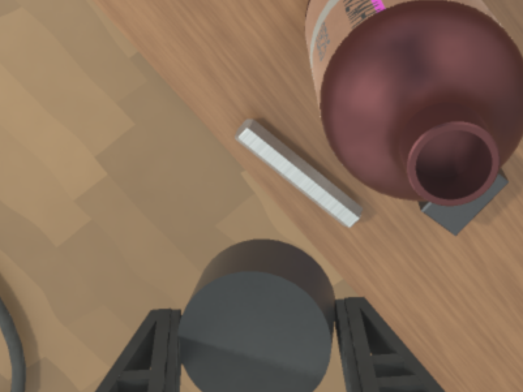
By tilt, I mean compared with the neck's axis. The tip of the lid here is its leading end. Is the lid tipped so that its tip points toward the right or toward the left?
Its tip points toward the right.
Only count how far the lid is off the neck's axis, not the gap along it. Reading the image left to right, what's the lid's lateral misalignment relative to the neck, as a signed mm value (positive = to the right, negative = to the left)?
-43.6 mm
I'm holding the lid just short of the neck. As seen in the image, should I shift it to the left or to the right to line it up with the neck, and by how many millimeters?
To the right, 43.6 mm
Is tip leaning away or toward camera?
away
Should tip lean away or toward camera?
toward
